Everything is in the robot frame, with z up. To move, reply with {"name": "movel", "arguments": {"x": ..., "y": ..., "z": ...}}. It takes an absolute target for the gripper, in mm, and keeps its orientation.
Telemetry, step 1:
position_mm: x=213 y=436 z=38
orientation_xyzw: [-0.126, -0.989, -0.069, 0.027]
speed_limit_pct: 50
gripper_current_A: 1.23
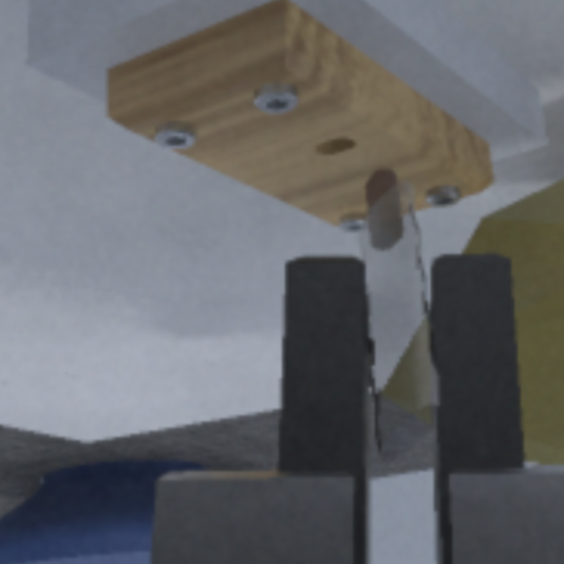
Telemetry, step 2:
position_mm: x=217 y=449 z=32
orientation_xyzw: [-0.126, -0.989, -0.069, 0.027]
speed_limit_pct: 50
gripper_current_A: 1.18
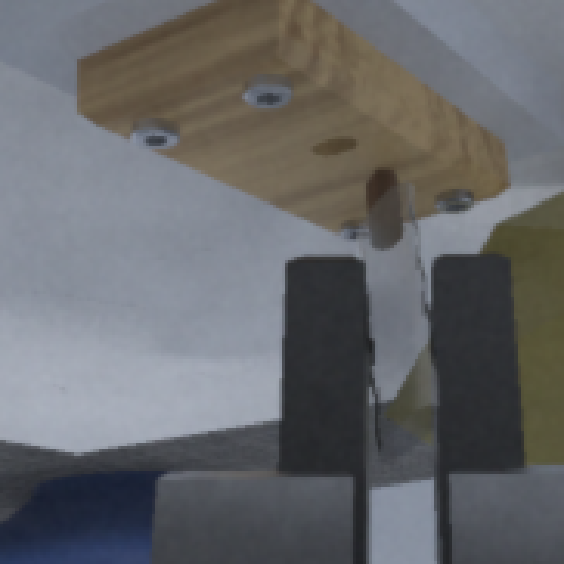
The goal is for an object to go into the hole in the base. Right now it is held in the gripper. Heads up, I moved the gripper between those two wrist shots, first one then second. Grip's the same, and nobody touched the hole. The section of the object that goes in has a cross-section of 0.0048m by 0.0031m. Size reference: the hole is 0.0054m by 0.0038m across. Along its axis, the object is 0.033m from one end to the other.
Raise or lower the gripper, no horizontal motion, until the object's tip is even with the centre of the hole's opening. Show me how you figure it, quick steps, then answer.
Now at x=217 y=449 z=32
Move by x=0 y=0 z=-1
x: 217 + 0 = 217
y: 449 + 0 = 449
z: 32 - 1 = 31
Answer: {"name": "movel", "arguments": {"x": 217, "y": 449, "z": 31}}
